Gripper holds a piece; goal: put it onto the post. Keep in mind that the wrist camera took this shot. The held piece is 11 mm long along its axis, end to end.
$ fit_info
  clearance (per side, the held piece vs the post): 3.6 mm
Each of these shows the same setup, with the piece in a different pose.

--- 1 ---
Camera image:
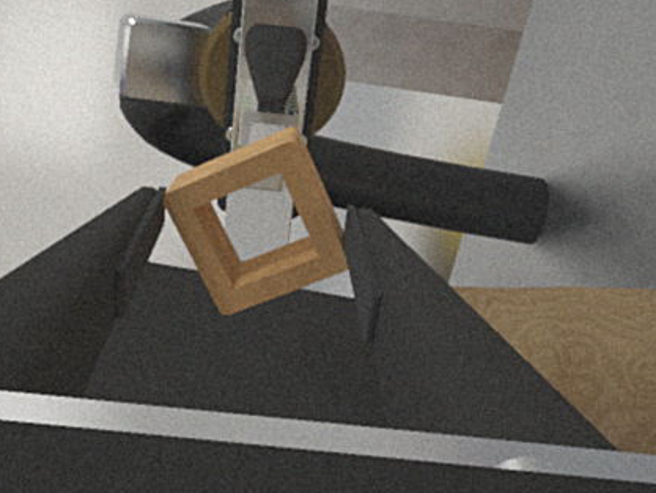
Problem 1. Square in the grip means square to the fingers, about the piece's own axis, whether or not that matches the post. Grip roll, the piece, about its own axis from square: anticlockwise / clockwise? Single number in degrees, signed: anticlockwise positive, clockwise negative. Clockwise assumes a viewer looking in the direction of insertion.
30

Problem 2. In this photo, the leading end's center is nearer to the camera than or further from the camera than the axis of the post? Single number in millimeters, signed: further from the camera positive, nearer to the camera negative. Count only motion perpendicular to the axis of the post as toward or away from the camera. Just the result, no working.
0.0

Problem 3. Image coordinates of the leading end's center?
(261, 209)

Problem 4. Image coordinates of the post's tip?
(264, 172)

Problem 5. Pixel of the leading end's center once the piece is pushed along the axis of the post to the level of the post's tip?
(264, 173)

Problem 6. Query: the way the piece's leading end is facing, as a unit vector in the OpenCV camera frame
[0.09, -0.35, 0.93]

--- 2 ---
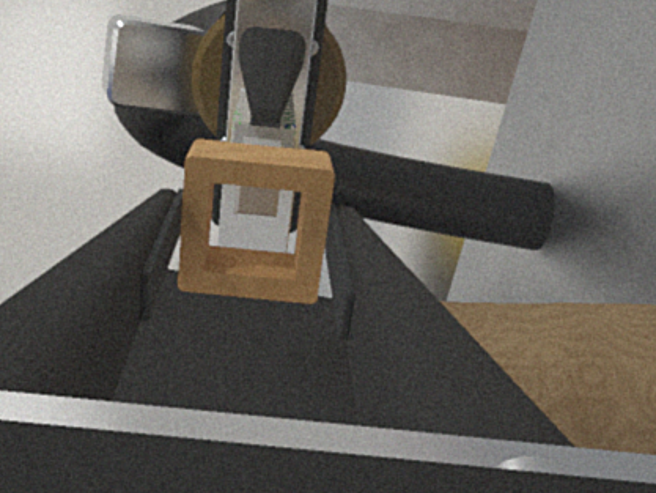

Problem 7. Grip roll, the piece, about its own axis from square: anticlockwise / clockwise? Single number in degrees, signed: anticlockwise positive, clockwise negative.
0

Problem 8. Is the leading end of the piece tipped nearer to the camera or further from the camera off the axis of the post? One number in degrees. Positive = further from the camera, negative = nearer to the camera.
0

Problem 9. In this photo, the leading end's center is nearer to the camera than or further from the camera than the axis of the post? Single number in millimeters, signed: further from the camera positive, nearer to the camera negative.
0.0

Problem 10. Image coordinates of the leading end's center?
(255, 209)

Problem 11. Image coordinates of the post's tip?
(257, 196)

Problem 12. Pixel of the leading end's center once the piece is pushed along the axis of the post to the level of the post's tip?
(257, 196)

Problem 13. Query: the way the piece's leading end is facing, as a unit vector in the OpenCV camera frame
[0.03, -0.35, 0.94]
